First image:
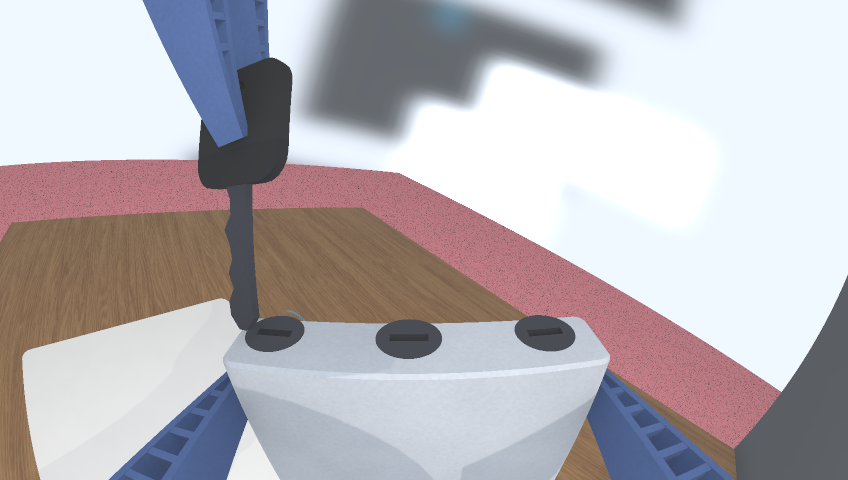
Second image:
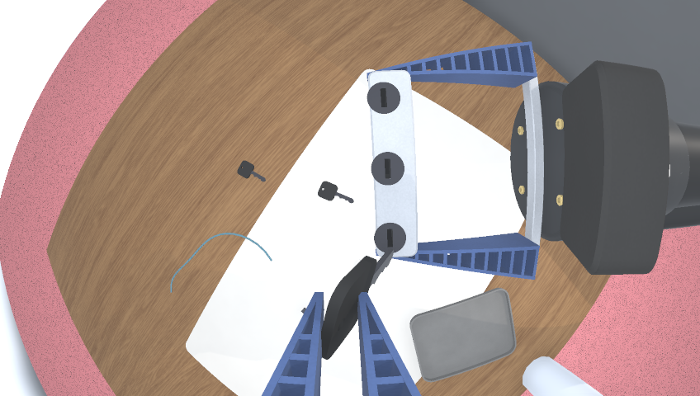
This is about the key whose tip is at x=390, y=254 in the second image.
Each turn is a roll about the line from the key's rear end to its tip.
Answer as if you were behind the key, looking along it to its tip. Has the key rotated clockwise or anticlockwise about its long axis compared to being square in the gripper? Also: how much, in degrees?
clockwise, 13 deg
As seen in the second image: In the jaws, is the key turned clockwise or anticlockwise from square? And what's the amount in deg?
clockwise, 13 deg
